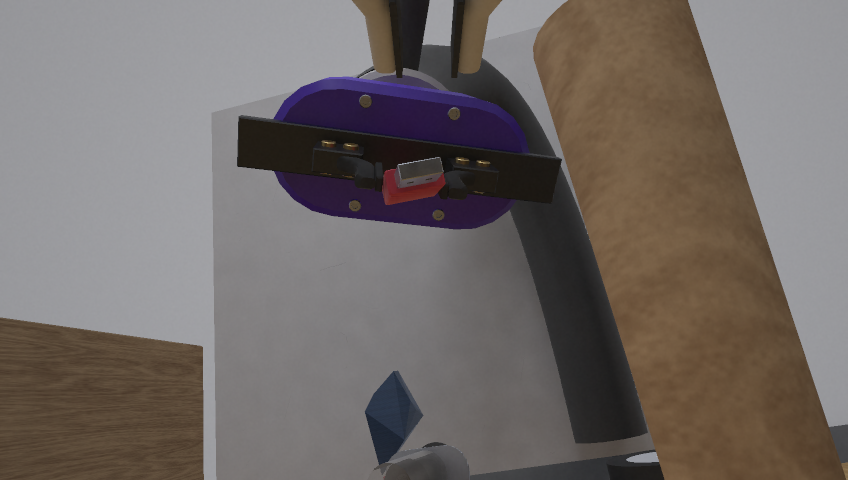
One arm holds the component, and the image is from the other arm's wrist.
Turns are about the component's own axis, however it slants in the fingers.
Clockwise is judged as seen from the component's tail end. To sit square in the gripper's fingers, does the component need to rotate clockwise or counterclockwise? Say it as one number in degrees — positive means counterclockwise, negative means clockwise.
18
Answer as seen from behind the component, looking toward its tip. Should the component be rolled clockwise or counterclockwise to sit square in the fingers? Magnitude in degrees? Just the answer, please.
Counterclockwise, 18°
